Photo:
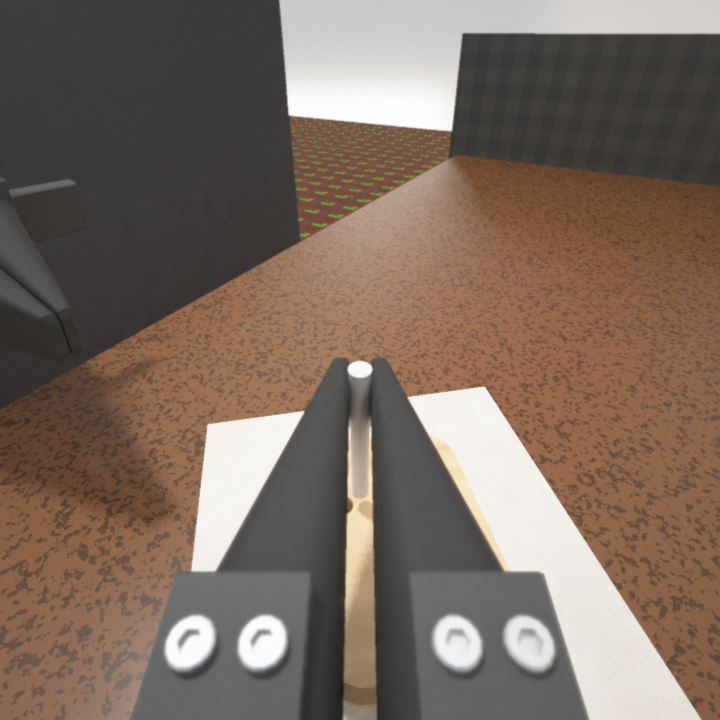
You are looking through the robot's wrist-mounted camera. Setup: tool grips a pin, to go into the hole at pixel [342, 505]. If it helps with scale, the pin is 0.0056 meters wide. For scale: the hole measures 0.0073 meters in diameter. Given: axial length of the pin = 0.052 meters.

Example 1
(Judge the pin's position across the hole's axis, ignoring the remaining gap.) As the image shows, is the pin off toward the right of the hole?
Yes

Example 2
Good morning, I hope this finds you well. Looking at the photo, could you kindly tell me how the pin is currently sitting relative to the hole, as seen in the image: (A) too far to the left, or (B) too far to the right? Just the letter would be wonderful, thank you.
B

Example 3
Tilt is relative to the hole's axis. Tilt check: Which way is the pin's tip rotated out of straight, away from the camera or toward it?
The tip is rotated 4° away from the camera.
